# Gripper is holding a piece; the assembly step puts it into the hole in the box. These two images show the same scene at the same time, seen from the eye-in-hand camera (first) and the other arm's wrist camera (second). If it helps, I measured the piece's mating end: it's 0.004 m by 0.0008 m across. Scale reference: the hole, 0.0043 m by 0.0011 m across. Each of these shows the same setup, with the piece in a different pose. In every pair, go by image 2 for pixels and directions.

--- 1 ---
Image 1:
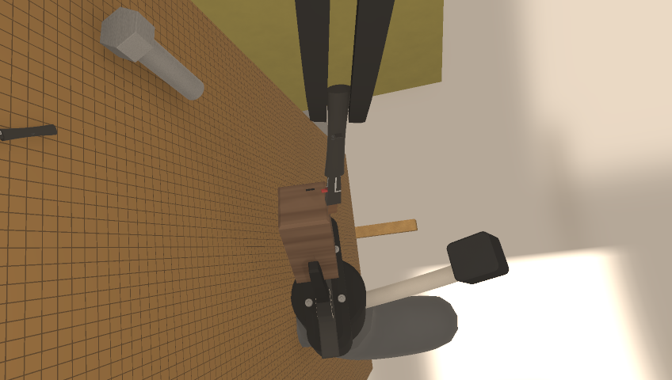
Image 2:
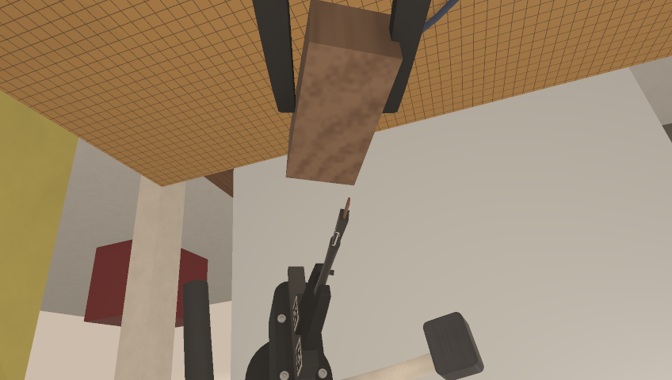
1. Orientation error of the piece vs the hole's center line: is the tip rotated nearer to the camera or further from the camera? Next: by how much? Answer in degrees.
Further, 7°
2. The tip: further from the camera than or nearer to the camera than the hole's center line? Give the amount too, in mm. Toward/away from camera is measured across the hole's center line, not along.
Nearer, 4.7 mm

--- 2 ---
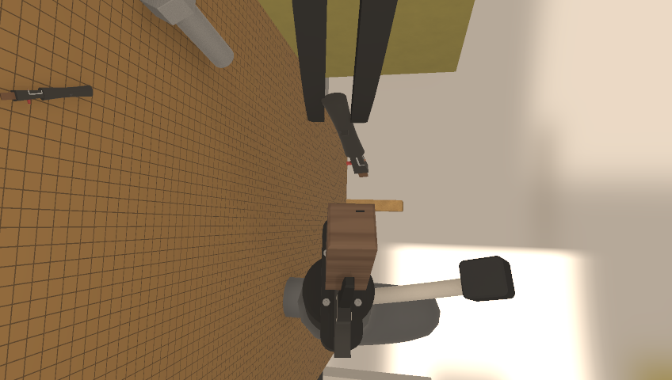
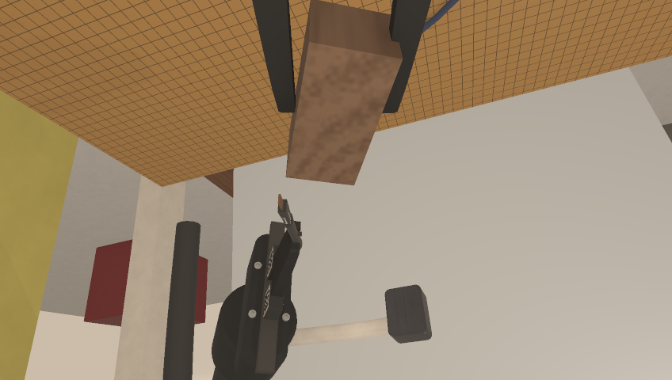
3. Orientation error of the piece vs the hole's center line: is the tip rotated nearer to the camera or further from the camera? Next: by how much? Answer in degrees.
Nearer, 16°
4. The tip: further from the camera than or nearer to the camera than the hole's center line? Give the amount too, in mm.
Nearer, 0.5 mm

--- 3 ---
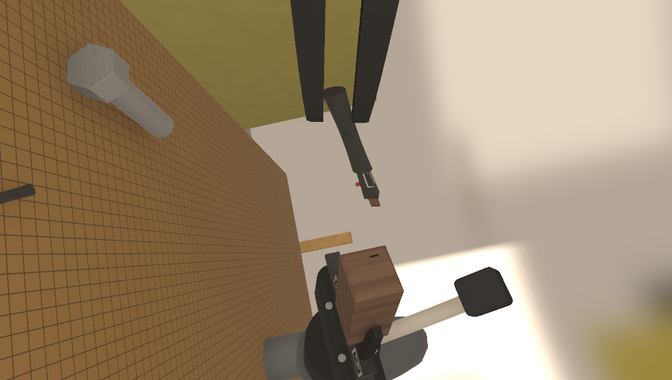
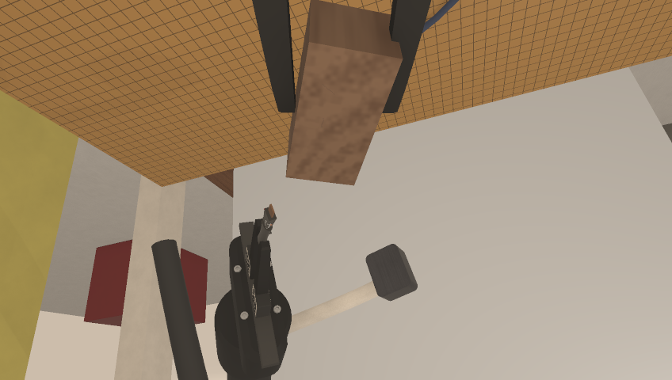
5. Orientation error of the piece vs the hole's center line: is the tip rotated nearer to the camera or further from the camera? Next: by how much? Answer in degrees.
Nearer, 19°
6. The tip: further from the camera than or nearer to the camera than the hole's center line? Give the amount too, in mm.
Nearer, 0.6 mm

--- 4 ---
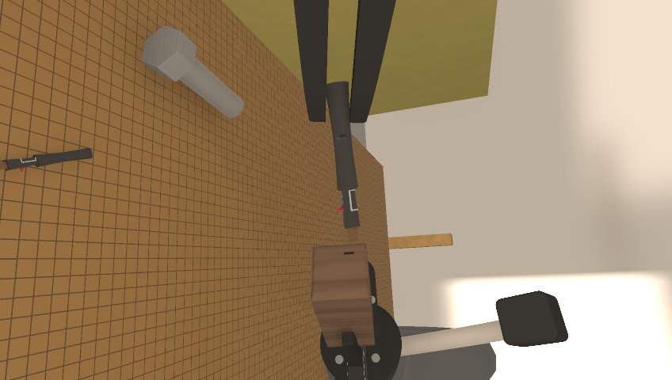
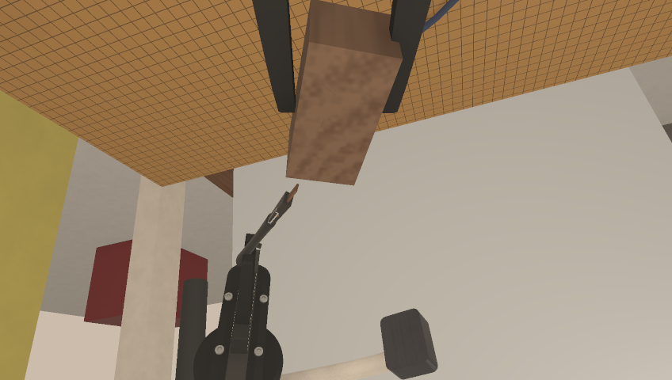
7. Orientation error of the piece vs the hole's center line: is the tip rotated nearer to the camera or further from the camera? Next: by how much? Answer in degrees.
Further, 2°
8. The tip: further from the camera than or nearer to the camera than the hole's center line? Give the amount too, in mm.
Nearer, 2.7 mm
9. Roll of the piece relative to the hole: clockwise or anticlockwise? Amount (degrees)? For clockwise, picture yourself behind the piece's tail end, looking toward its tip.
Anticlockwise, 10°

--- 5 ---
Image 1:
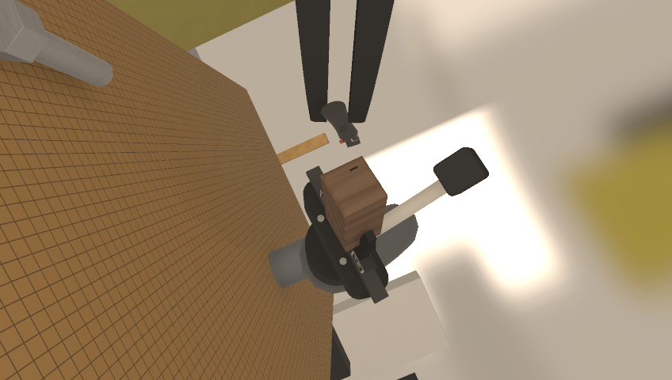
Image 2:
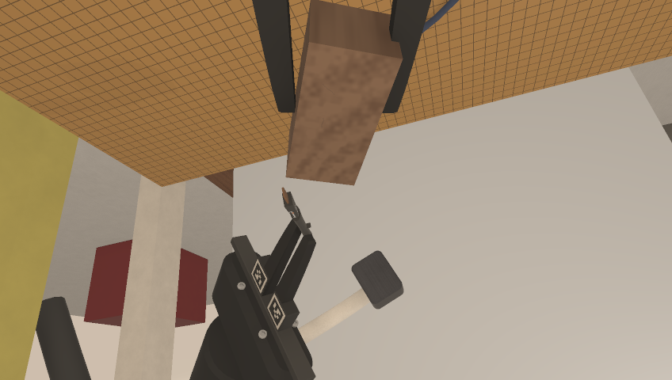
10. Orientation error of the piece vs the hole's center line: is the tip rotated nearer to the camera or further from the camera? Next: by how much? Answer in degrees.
Nearer, 19°
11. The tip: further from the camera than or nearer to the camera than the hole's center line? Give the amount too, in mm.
Nearer, 3.6 mm
